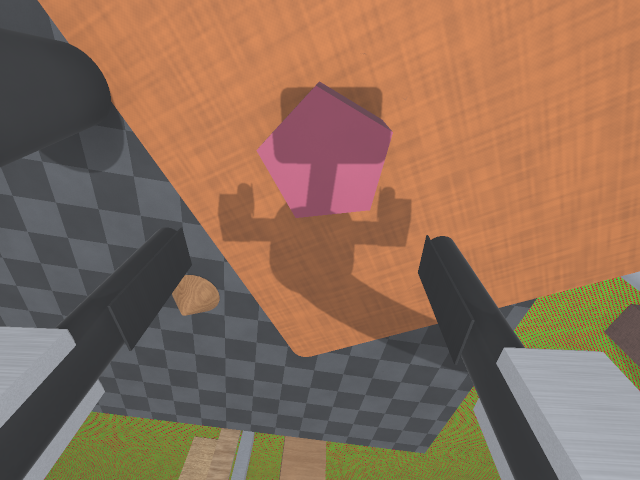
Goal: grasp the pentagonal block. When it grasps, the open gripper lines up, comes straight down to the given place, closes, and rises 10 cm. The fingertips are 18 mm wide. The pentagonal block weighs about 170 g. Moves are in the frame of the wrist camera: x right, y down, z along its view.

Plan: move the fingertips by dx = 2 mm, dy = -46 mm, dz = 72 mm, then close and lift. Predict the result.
It's held firmly, and lifts cleanly.

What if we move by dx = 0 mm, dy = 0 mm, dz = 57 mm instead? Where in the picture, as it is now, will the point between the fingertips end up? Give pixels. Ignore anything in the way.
[308, 247]

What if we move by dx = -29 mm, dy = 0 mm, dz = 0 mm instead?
[230, 251]
